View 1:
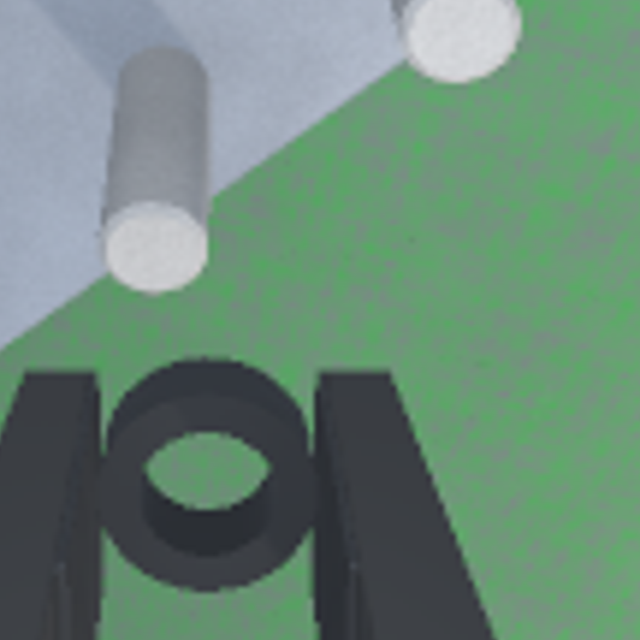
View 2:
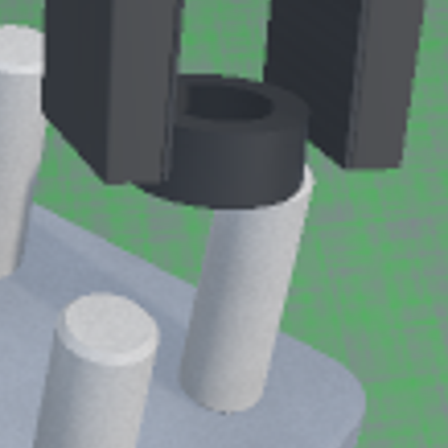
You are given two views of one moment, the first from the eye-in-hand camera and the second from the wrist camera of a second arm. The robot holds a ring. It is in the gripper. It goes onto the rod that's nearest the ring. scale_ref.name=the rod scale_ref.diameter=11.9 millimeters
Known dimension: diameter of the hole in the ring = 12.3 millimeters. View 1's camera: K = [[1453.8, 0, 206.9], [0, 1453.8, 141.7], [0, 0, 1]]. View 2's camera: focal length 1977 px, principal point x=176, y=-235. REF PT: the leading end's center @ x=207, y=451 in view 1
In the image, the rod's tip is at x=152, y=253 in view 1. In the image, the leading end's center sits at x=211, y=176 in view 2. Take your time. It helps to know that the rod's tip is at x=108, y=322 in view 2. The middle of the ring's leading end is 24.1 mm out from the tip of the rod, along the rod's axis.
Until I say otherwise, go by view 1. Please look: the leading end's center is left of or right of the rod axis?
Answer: Right

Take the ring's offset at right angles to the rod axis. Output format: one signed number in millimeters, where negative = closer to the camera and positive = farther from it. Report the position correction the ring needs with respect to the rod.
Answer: -5.3

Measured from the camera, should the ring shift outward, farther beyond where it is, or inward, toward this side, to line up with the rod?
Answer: Inward

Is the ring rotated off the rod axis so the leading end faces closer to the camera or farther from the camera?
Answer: Farther

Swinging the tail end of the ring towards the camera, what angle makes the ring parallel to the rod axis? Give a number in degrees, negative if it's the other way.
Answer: -16
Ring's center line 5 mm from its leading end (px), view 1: x=207, y=477
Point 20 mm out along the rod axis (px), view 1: x=144, y=377
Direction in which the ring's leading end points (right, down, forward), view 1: [0.00, -0.27, 0.96]
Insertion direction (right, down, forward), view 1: [0.01, -0.53, 0.85]
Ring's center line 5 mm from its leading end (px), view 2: x=215, y=132
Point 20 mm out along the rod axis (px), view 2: x=137, y=179
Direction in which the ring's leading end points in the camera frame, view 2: [-0.08, 0.99, 0.15]
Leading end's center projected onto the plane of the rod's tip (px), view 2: x=173, y=351
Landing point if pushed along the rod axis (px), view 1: x=208, y=294
